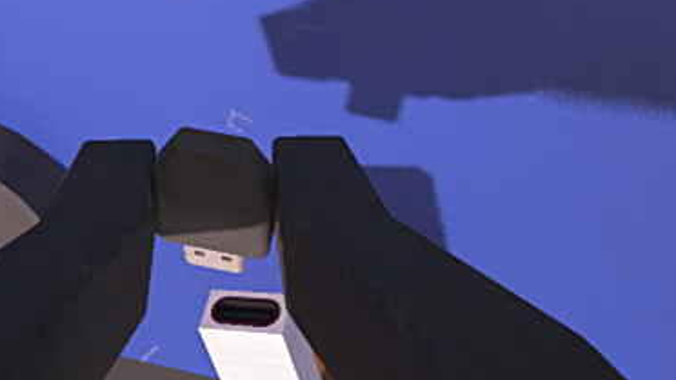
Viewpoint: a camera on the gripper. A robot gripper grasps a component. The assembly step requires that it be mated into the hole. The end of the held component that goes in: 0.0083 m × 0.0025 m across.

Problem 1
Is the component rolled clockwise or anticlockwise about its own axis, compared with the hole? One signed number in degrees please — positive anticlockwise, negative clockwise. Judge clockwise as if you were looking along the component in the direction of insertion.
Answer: 2

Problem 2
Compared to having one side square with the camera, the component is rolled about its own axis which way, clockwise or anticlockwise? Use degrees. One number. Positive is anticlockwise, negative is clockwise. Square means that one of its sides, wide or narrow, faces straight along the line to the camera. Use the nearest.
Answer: -14

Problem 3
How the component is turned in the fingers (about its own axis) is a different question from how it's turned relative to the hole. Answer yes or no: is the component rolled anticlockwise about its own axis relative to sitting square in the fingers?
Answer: no

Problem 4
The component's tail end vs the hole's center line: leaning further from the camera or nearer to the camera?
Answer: nearer

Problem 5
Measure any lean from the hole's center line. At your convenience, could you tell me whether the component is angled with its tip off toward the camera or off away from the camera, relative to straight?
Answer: Away

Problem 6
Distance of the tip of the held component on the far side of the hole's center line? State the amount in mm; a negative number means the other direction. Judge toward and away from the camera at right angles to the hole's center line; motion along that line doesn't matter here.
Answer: -0.5

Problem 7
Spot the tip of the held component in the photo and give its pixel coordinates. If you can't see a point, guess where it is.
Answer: (215, 260)

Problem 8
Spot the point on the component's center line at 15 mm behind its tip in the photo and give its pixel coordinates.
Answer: (214, 197)

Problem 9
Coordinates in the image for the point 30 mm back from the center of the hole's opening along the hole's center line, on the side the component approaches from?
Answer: (185, 159)

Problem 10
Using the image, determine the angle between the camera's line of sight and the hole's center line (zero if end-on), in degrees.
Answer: 40

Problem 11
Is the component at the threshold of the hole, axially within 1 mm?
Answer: no

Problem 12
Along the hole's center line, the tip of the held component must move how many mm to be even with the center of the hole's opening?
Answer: 12.1 mm

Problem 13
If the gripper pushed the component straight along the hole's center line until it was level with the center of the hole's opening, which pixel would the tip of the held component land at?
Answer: (238, 317)

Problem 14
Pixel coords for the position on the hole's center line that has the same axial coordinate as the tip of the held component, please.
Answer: (223, 254)
